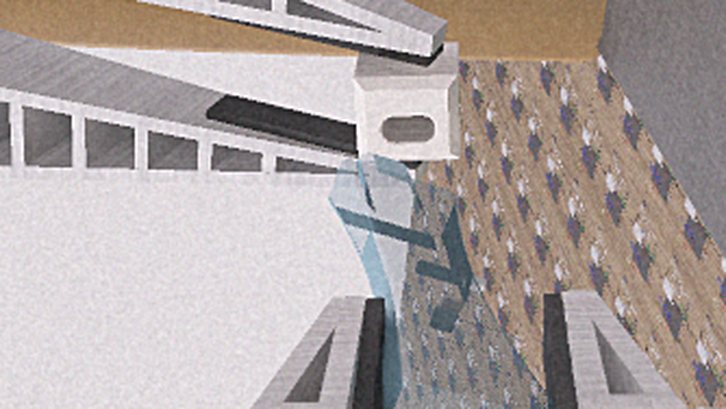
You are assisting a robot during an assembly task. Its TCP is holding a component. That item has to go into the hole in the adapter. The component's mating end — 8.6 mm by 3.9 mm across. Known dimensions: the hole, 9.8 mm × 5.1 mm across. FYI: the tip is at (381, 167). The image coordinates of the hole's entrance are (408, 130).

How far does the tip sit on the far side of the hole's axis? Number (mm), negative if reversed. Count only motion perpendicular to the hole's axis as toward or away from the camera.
-2.1

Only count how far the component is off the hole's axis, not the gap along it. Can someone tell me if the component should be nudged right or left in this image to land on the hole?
It should be nudged right.

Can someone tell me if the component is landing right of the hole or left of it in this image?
It's landing left of it.

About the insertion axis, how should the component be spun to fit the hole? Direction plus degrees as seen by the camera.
CCW 22.9°

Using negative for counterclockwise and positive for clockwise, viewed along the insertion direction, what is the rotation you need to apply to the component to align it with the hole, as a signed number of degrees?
-22.9°

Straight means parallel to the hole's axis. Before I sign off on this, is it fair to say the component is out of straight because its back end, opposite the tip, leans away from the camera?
No

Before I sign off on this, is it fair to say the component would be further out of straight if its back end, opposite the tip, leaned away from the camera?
No

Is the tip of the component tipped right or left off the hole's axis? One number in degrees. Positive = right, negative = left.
-8.6

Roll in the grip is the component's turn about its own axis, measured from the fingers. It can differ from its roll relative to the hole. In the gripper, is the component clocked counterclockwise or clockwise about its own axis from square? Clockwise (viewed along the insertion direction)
Clockwise

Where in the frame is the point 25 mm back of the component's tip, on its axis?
(400, 219)

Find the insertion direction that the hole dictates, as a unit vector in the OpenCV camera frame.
[0.00, -0.48, 0.88]

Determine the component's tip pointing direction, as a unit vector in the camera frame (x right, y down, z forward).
[-0.17, -0.40, 0.90]

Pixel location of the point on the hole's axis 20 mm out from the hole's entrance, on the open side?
(404, 173)

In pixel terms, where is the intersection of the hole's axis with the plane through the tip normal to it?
(403, 182)

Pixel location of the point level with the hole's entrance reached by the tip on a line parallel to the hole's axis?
(388, 116)
